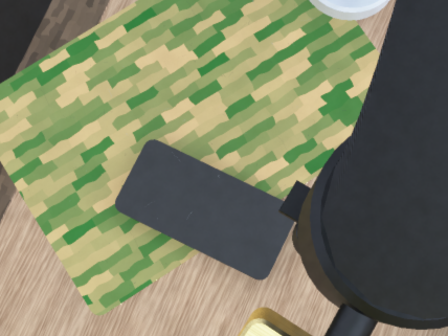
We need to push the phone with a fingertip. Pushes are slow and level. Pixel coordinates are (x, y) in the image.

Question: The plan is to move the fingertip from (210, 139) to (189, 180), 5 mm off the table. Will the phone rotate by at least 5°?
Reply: Yes
